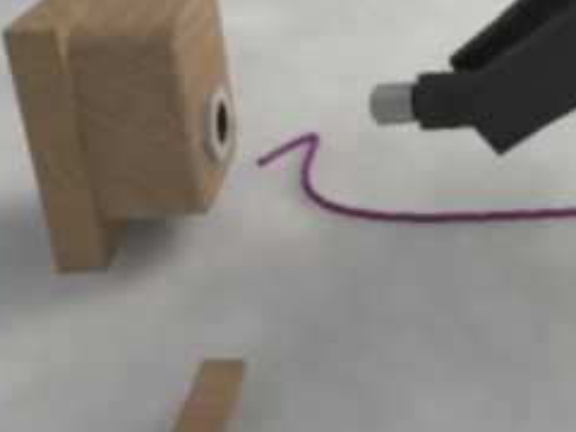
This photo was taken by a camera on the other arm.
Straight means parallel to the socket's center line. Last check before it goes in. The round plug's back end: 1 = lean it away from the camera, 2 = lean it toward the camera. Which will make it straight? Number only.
1

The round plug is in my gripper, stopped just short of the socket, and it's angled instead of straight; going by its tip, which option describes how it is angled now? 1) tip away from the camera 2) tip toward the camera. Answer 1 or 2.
1

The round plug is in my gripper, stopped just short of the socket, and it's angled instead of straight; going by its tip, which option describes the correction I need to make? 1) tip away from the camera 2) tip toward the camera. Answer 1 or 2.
2

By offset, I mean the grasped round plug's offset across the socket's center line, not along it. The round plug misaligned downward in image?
No
